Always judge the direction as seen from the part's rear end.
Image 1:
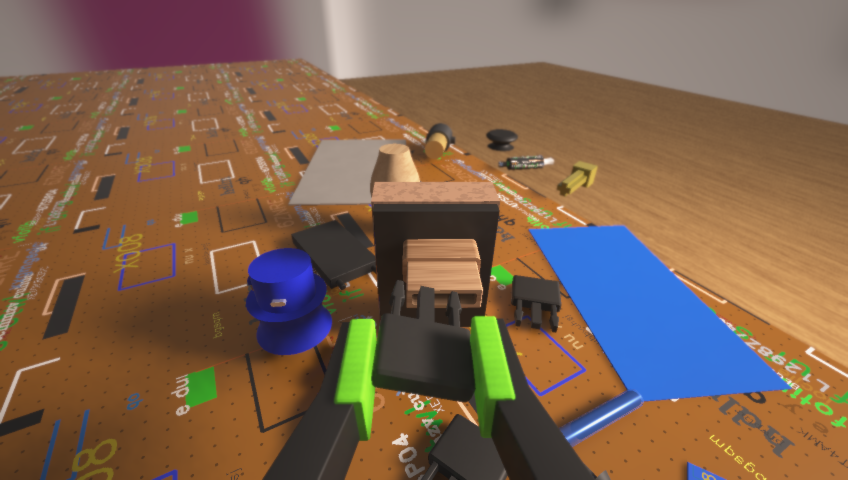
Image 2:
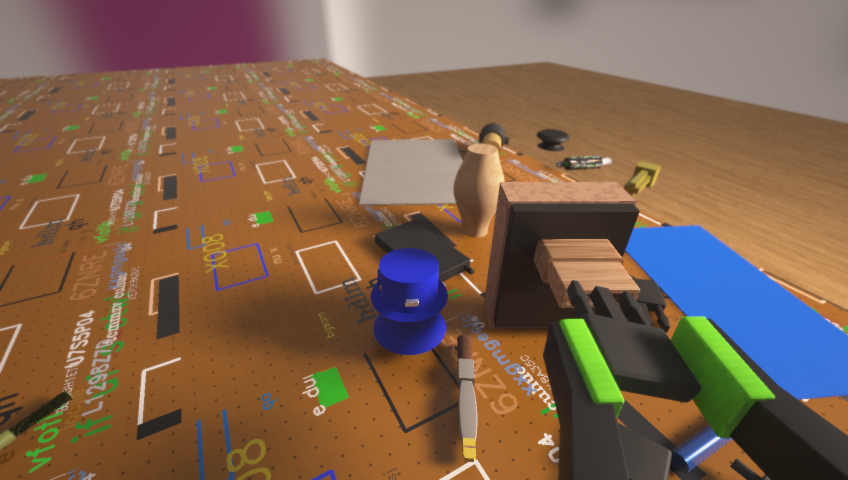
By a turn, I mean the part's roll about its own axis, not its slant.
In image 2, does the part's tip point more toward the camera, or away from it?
Away
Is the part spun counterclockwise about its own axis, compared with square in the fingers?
No
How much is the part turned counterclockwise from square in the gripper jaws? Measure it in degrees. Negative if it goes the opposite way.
-15
